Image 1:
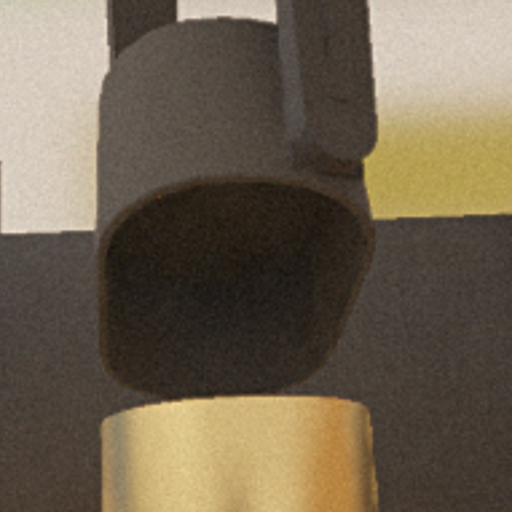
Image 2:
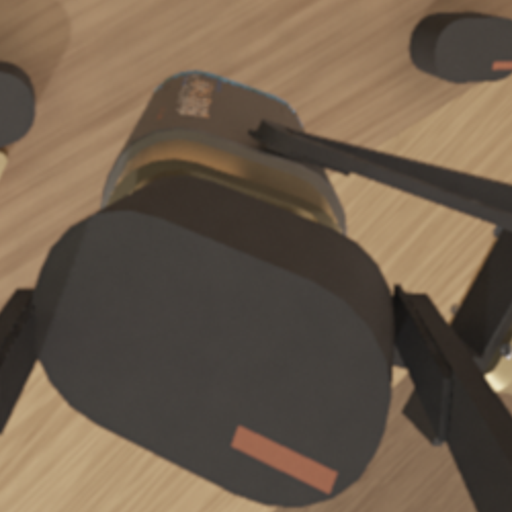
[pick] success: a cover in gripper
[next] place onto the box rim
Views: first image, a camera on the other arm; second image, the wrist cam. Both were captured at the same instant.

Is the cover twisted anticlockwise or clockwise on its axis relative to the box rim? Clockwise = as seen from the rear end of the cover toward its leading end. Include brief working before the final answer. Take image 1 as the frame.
Across its leading end, its midline runs from (96, 310) to (352, 310)
Matched to the box rim, that would run from (96, 313) to (353, 307)
So it's rolled about 2° anticlockwise
Final answer: Anticlockwise
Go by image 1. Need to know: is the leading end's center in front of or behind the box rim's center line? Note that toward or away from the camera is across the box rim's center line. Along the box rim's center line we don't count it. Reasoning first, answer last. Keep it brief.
Image 1: leading end at (227, 310), box rim at (227, 434)
Image 2: leading end at (241, 290), box rim at (223, 250)
Let g be the gap along the axis, d the offset away from image 1's camera, and s the offset to the right in image 1
s ≈ 0.9 mm
In image 1 it looks 18.4 mm out along the axis: 0.99 g - 0.14 d = 18.4
In image 2 it looks 3.5 mm across the axis (right is positive): -0.91 d + 0.42 s = 3.5
Solving: g = 18.1 mm, d = -3.4 mm
Final answer: In front
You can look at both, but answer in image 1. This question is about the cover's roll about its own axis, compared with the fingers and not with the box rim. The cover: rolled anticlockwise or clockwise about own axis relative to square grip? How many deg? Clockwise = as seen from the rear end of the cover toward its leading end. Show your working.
Across its leading end, its midline runs from (96, 310) to (352, 310)
Square in the fingers, that would run from (102, 288) to (338, 330)
So it's rolled about 17° clockwise
Final answer: Clockwise, 17°
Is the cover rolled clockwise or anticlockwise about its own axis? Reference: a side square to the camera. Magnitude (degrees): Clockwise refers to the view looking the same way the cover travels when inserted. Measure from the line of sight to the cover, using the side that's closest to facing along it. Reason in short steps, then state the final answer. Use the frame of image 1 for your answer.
Across its leading end, its midline runs from (96, 310) to (352, 310)
Square to the camera, that would run from (98, 321) to (355, 299)
So it's rolled about 9° anticlockwise
Final answer: Anticlockwise, 9°
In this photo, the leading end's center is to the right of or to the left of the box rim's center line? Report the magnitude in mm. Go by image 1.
Right, 0.9 mm
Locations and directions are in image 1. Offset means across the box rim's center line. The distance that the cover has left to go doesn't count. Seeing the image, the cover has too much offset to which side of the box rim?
The right
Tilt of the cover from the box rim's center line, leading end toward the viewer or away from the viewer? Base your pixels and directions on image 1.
Toward
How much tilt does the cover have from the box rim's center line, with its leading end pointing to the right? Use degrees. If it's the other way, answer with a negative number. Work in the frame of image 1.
1
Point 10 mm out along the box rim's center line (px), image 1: (224, 368)
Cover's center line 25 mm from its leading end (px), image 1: (216, 185)
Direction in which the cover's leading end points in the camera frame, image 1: [0.08, 0.83, -0.55]
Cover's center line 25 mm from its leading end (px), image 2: (205, 344)
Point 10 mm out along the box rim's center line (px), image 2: (223, 269)
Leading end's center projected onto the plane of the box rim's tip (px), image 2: (239, 253)
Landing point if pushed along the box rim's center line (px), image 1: (233, 430)
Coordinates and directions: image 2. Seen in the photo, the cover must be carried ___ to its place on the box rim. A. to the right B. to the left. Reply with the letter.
B
